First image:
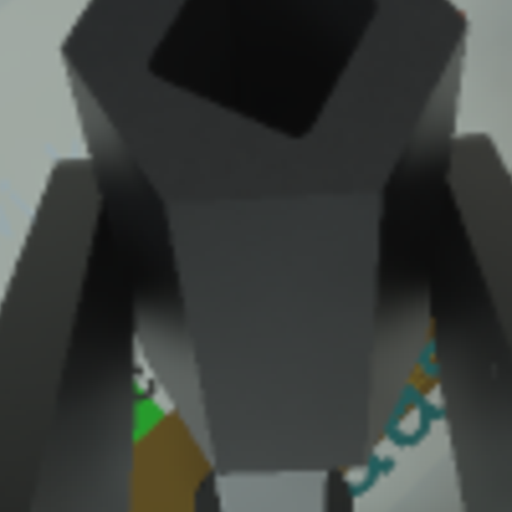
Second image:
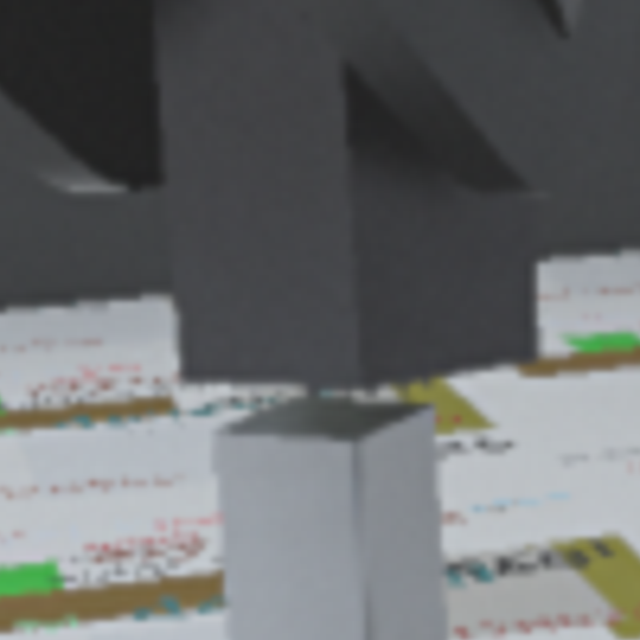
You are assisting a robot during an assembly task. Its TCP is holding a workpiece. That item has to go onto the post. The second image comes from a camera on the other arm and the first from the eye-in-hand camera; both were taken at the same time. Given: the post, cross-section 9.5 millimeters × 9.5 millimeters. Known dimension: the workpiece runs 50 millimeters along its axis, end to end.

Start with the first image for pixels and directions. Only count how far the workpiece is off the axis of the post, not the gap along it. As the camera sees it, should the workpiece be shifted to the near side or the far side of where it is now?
the near side
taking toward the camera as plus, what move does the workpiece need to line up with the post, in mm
+1.6 mm
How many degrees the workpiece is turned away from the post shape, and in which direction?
30° clockwise
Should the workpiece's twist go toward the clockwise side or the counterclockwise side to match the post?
counterclockwise
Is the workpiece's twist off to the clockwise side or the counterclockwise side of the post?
clockwise
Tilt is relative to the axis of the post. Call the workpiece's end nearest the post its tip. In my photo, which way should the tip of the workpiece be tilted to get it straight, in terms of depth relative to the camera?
Away from the camera
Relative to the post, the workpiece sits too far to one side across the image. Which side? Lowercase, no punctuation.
right
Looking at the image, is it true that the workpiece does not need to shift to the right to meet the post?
Yes
